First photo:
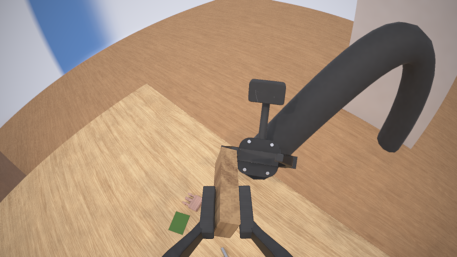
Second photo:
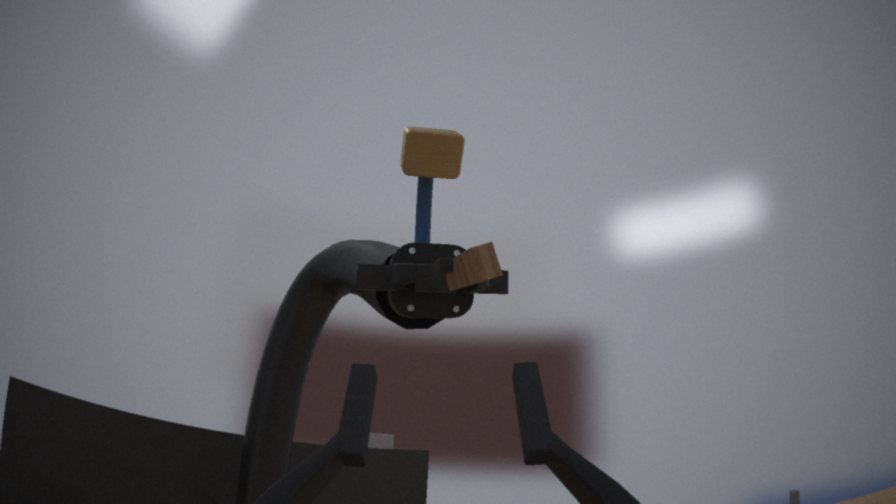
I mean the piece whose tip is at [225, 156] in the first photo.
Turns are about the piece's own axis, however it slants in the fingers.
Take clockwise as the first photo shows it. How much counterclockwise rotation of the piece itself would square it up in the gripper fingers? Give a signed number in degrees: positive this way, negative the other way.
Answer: 18.7
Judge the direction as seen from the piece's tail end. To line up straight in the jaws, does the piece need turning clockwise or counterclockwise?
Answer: counterclockwise
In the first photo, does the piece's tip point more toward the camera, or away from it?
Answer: away
